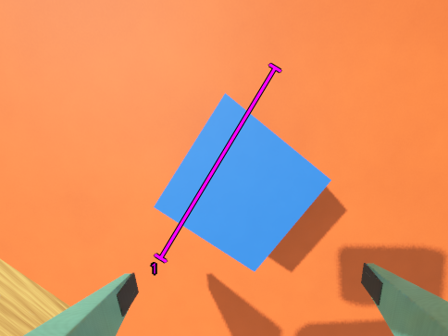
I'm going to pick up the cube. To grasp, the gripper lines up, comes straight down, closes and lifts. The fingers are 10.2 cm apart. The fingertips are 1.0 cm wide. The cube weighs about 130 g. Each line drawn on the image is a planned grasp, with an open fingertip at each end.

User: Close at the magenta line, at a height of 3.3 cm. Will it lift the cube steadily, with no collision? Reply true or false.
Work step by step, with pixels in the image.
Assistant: Open fingertips: (160, 258) and (275, 67)
Way in: clear.
The fingers overlap it by 1.9 cm from their tips.
Width at the pads: 5.1 cm
Once gripped, the pads press on it head-on.
Weight: about 130 g
Center of mass: (242, 181), 1.5 cm horizontally from the middle of where it's gripped
The pads can hold that.
Answer: true
